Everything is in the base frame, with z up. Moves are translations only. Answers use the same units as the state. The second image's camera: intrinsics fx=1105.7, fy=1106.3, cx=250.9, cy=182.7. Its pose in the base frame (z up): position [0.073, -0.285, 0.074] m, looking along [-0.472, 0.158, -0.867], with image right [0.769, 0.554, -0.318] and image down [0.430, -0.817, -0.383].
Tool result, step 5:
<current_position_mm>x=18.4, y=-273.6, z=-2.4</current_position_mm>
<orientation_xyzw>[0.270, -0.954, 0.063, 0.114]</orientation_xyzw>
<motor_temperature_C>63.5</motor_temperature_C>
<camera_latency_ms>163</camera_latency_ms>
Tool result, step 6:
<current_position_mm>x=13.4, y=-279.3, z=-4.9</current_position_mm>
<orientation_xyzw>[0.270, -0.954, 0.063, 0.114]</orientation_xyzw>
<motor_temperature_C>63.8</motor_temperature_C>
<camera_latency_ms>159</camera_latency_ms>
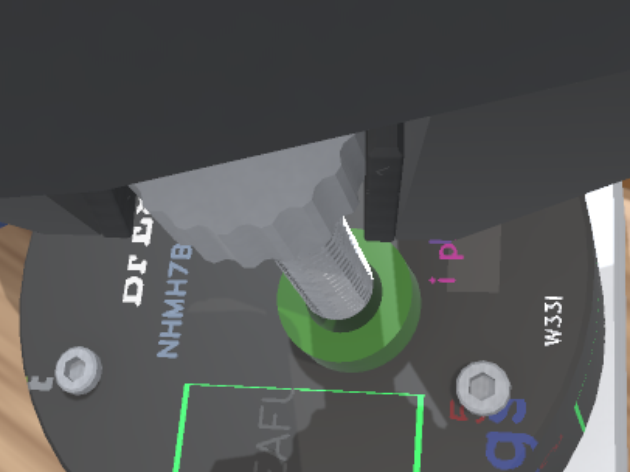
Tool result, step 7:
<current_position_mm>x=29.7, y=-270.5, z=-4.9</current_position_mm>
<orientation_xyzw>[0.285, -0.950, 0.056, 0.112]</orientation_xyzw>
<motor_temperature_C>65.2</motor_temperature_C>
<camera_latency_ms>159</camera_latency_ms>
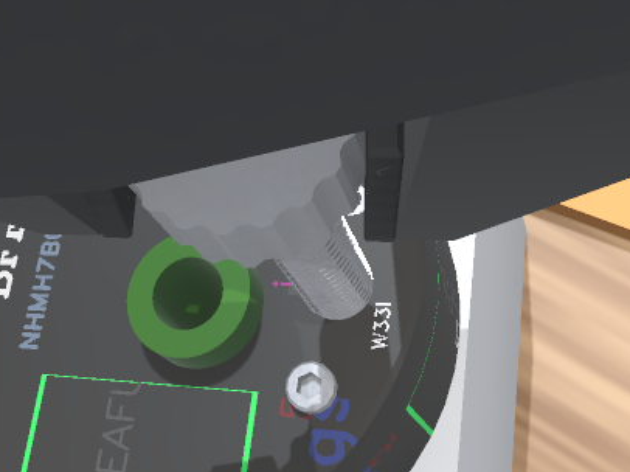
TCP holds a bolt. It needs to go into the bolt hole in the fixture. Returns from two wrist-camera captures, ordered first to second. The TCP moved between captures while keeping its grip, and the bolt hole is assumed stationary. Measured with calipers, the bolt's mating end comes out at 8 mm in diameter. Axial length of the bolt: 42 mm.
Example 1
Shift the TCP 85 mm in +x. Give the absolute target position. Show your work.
Now at x=29.7, y=-270.5, z=-4.9
Move by x=85.0, y=0.0, z=0.0
x: 29.7 + 85.0 = 114.7
y: -270.5 + 0.0 = -270.5
z: -4.9 + 0.0 = -4.9
Final answer: x=114.7, y=-270.5, z=-4.9
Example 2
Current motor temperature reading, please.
65.2 C
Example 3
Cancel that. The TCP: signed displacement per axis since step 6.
x=16.3, y=8.8, z=0.0
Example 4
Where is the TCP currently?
x=29.7, y=-270.5, z=-4.9
